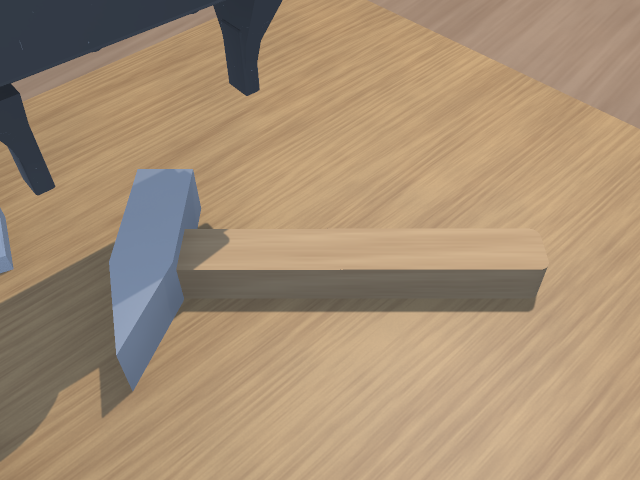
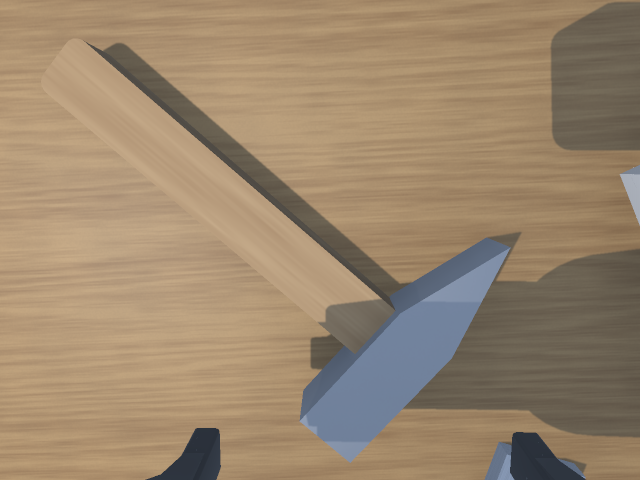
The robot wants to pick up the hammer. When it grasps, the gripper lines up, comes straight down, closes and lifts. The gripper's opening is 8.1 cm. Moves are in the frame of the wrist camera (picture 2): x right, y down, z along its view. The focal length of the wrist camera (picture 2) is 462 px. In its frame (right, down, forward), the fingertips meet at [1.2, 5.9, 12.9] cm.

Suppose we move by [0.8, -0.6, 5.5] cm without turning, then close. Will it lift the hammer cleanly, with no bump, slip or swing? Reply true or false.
true

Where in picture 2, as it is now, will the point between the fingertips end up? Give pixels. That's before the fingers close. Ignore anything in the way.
[370, 372]

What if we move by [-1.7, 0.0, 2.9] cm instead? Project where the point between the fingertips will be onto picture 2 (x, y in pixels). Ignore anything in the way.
[307, 412]
